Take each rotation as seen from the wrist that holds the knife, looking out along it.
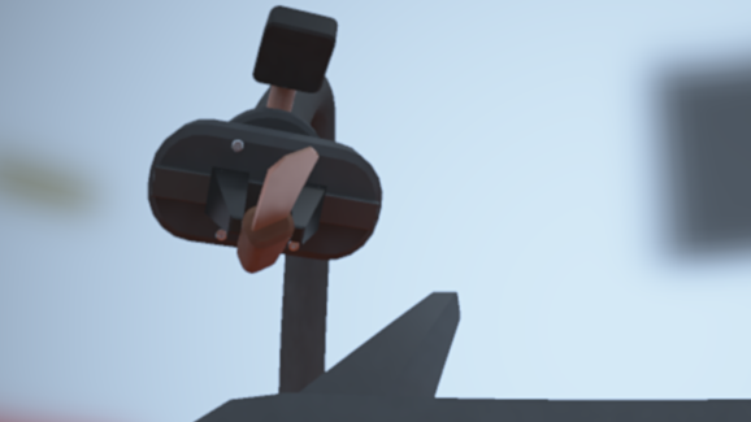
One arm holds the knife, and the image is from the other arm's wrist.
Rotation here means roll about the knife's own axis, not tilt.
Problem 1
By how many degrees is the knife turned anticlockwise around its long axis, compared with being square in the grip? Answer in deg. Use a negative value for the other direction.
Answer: -31
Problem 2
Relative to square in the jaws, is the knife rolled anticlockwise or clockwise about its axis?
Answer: Clockwise
